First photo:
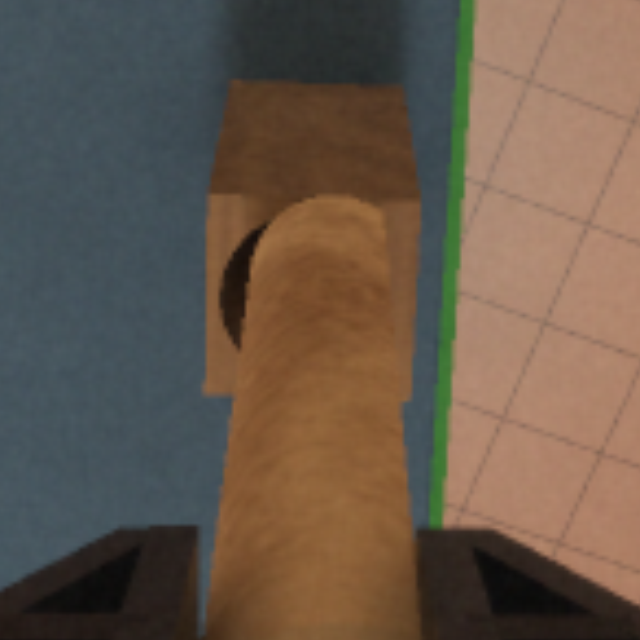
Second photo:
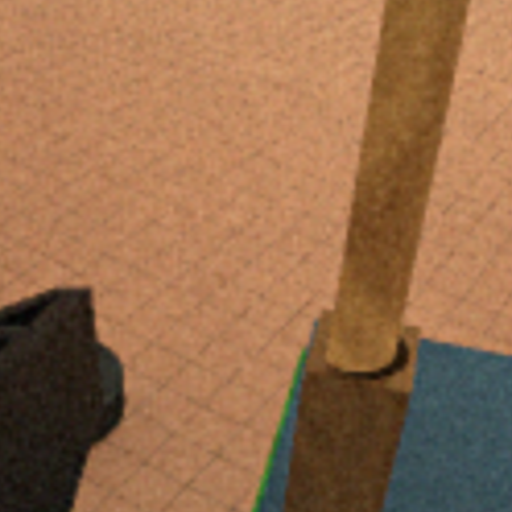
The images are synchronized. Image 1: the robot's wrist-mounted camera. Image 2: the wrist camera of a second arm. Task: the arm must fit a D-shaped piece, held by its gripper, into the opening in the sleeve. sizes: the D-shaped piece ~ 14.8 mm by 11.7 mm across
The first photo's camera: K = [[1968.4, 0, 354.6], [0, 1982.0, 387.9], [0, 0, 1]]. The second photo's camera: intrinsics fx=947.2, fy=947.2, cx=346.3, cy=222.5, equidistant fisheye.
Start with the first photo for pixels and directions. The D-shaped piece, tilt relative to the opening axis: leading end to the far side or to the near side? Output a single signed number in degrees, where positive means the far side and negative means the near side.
1
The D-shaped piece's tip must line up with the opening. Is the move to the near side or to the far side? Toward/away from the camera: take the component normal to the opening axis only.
far side
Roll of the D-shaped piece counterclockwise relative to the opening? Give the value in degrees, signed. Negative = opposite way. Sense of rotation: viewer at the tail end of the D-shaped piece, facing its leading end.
2
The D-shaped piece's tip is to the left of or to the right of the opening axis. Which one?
right
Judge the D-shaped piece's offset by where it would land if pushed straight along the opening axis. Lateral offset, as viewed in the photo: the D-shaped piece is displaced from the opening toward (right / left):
Right
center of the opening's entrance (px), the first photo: (311, 299)
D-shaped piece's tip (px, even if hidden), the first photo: (334, 274)
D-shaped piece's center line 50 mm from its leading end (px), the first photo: (335, 502)
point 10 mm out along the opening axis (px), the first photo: (310, 338)
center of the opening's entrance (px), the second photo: (364, 348)
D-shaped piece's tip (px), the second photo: (353, 347)
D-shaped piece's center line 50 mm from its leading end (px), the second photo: (400, 89)
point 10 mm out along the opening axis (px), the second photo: (373, 304)
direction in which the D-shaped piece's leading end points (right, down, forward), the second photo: [-0.14, 0.83, 0.53]
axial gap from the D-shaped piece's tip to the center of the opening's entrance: 2.3 mm
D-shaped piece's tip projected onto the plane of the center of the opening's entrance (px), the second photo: (351, 357)
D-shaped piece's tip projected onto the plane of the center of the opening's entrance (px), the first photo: (333, 266)
